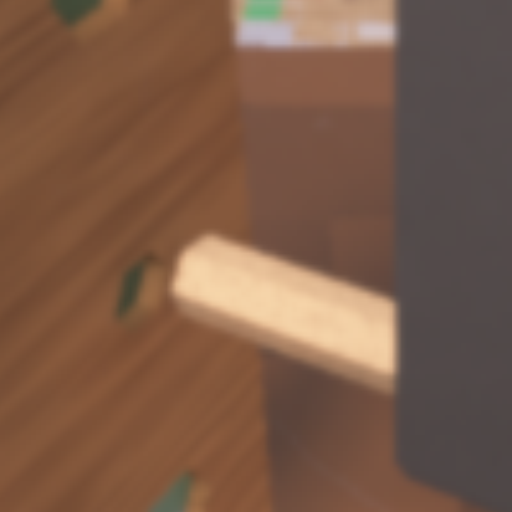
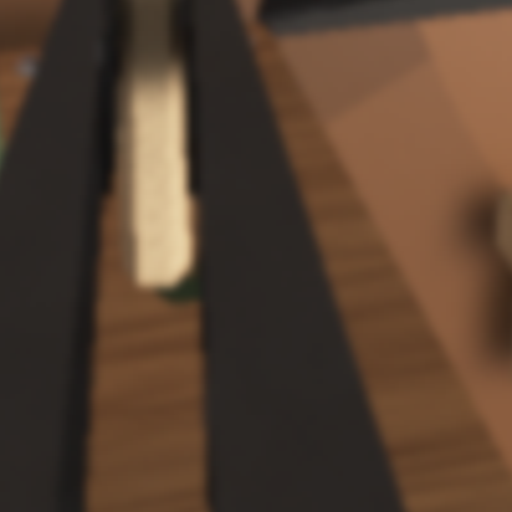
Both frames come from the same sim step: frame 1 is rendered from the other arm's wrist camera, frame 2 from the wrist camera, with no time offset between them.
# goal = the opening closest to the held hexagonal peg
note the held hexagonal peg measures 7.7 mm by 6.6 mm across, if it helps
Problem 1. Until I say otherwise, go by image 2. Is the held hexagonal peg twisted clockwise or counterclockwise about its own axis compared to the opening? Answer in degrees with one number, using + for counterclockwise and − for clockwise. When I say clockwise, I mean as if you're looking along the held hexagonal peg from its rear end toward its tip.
-12

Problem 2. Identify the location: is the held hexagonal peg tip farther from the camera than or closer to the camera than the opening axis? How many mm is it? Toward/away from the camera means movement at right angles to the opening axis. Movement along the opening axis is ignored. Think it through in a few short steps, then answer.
Image 2: tip at (155,264), opening at (182,281)
Image 1: tip at (195,274), opening at (141,292)
Let g be the gap along the axis, d the offset away from image 2's camera, and s the offset to the right in image 2
s ≈ -3.2 mm
In image 2 it looks 1.8 mm out along the axis: 0.77 g + 0.63 d + 0.01 s = 1.8
In image 1 it looks -3.4 mm across the axis (down is positive): 0.81 d + 0.59 s = -3.4
Solving: g = 3.9 mm, d = -1.9 mm
So: Closer, 1.9 mm

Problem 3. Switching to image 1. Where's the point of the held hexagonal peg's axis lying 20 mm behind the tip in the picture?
(383,344)

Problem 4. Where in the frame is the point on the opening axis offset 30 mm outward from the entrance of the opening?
(426,401)

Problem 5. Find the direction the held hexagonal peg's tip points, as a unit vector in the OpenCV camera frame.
[-0.87, -0.33, 0.36]

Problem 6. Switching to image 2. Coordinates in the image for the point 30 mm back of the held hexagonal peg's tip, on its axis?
(151,30)

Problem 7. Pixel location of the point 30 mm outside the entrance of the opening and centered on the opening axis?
(179,52)

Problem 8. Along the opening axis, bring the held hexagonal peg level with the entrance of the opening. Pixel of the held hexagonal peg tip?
(155,293)

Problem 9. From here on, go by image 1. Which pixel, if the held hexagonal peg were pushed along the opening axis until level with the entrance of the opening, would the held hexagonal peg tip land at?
(161,262)
